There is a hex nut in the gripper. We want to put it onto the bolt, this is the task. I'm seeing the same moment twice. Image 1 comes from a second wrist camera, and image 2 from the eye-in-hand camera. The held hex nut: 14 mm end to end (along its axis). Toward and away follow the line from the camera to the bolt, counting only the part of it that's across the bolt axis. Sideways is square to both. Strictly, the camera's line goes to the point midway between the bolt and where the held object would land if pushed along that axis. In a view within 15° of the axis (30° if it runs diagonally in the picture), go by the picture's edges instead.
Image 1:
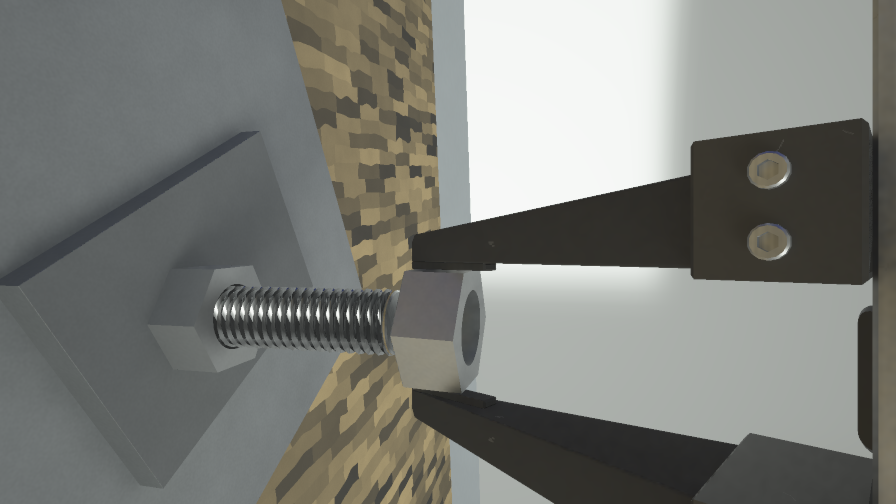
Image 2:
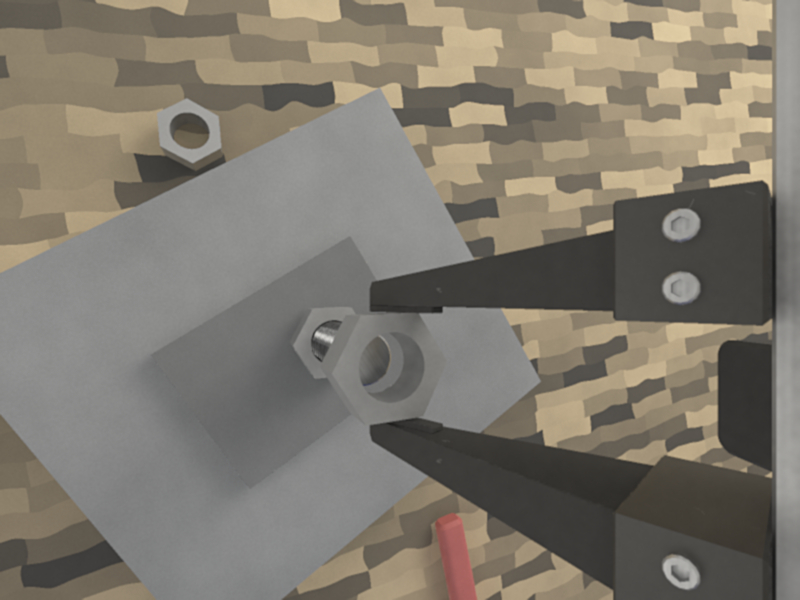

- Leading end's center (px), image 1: [414, 323]
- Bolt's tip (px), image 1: [398, 322]
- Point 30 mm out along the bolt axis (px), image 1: [524, 327]
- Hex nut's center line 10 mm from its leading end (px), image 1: [456, 326]
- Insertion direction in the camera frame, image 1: [-0.97, 0.00, 0.25]
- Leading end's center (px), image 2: [374, 361]
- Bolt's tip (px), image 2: [365, 358]
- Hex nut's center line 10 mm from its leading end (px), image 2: [387, 365]
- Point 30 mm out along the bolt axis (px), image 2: [402, 377]
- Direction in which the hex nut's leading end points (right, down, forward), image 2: [-0.38, 0.03, 0.93]
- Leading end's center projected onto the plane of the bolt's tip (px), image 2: [369, 358]
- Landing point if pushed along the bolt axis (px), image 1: [396, 322]

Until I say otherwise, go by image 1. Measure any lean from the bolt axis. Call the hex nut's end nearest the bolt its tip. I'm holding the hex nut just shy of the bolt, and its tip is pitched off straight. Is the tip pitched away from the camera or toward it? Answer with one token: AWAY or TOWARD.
AWAY

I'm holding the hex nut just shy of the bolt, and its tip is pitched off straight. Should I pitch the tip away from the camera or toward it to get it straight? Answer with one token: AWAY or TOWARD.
TOWARD

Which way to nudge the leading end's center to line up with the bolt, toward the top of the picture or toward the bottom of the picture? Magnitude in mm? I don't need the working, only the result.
0.1 mm up

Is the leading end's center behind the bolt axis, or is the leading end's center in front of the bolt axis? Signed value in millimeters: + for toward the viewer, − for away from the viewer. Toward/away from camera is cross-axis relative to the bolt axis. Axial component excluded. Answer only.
1.3

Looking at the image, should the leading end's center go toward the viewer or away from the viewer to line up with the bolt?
Away

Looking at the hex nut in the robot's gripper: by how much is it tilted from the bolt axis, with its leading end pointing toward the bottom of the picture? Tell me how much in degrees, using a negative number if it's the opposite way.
-2

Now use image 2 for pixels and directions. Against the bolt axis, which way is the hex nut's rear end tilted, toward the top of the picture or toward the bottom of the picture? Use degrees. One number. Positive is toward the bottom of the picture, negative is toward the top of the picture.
-2

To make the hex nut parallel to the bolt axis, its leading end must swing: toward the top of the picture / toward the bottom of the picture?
Up
